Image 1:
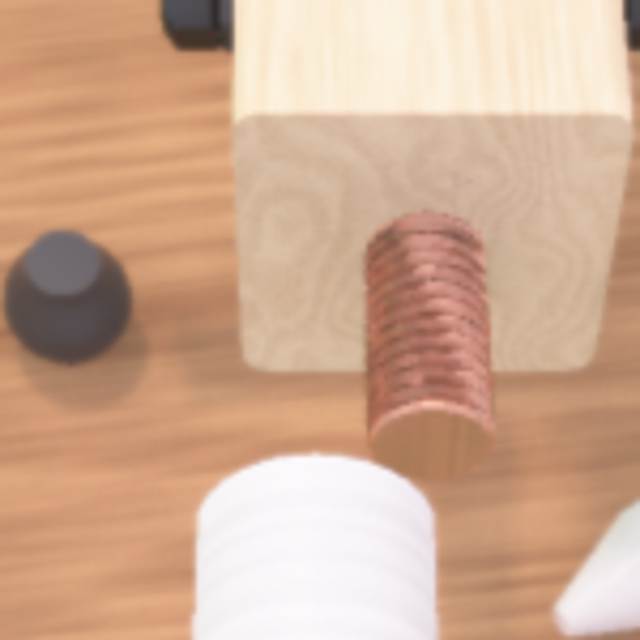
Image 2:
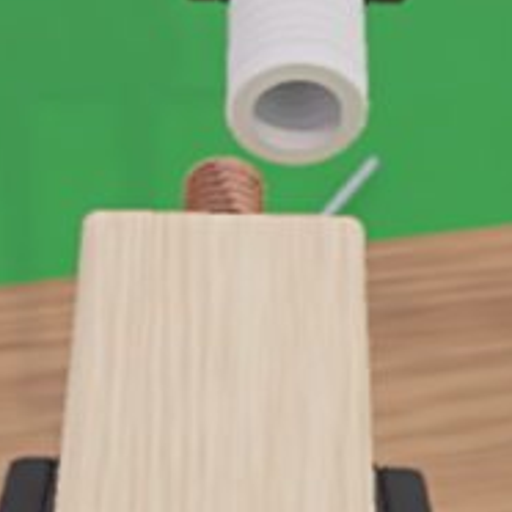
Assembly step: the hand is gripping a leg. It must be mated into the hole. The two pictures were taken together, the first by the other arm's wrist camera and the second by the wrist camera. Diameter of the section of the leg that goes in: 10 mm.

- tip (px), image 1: [430, 446]
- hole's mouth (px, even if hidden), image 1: [315, 522]
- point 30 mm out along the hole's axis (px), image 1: [315, 207]
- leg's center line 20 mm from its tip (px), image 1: [424, 242]
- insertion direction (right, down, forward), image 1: [0.00, 0.90, -0.44]
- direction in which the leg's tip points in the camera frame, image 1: [0.00, 0.90, -0.44]
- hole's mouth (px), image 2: [296, 115]
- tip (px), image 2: [224, 184]
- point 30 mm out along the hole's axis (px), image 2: [298, 301]
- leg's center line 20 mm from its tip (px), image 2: [220, 311]
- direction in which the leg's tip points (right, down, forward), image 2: [0.04, -0.84, 0.54]
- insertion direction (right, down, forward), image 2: [0.04, -0.84, 0.54]
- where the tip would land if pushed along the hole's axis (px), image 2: [225, 132]
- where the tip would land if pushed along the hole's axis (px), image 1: [433, 546]

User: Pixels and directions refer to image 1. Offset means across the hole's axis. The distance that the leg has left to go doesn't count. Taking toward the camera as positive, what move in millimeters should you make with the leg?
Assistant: 3.3 mm

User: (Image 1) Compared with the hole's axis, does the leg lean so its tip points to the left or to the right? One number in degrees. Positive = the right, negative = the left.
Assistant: 0

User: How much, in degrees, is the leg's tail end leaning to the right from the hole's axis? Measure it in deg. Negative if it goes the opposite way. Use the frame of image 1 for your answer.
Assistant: 0
